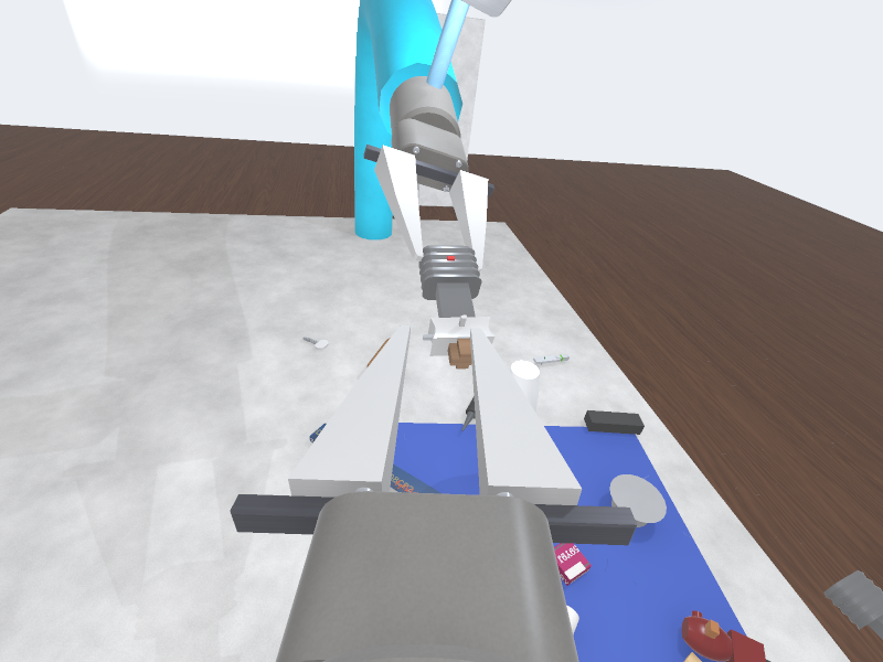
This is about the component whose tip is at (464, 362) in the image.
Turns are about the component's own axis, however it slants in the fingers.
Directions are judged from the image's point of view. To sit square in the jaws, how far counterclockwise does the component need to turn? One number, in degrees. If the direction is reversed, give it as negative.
-16

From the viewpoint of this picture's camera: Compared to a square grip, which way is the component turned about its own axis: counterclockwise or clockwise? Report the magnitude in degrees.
16 degrees counterclockwise

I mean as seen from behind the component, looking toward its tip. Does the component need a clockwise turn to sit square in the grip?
no

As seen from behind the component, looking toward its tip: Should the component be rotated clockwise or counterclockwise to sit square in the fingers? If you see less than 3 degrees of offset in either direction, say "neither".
counterclockwise

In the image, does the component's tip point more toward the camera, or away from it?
toward
